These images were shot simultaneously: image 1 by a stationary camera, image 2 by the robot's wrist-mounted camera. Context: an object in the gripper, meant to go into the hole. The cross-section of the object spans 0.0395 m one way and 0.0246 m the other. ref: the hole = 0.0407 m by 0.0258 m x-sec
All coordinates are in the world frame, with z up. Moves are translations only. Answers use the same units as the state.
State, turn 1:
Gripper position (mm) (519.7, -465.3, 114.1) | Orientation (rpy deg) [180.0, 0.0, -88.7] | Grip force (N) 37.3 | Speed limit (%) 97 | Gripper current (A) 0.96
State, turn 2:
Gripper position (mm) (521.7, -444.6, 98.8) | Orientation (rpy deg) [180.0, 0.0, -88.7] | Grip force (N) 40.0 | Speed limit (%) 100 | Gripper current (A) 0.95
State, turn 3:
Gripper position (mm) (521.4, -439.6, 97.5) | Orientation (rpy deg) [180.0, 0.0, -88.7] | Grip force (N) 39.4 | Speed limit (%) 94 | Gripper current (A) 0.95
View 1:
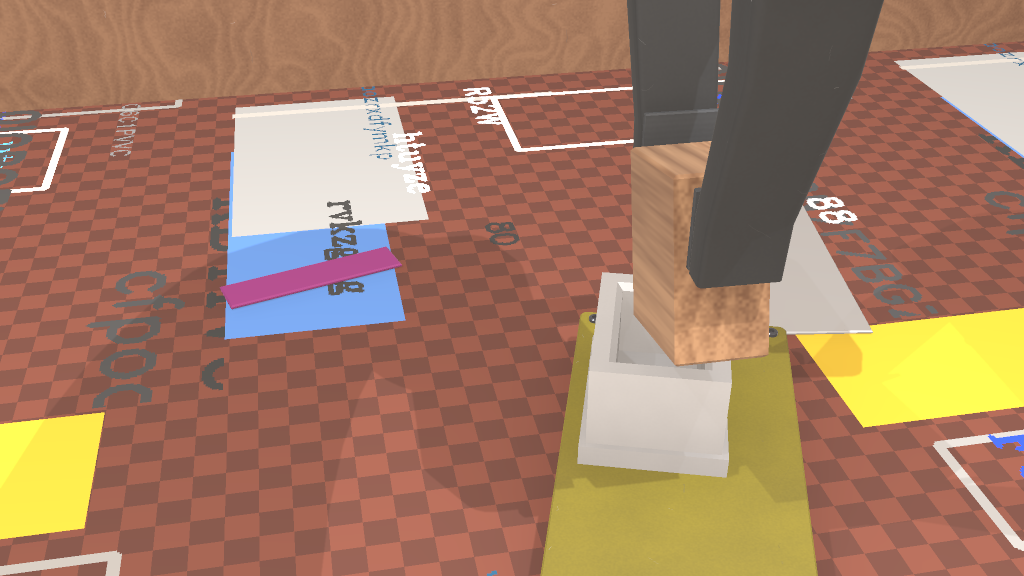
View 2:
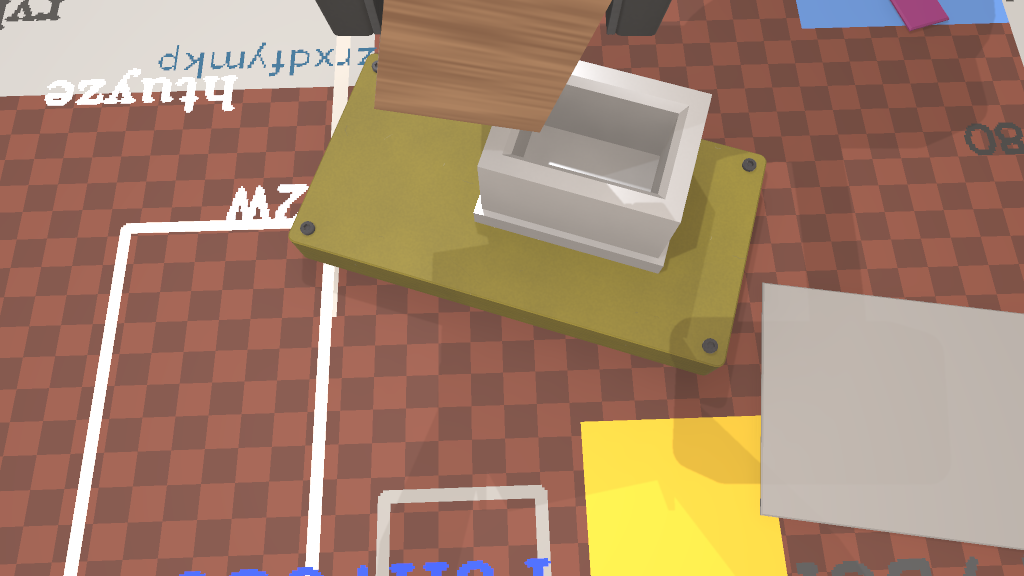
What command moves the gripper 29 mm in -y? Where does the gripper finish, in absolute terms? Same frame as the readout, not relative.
(521.4, -468.6, 97.5)
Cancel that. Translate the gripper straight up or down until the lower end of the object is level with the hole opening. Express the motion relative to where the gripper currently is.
(0.0, 0.0, -19.5)
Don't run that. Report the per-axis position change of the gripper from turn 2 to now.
(-0.3, 5.0, -1.3)
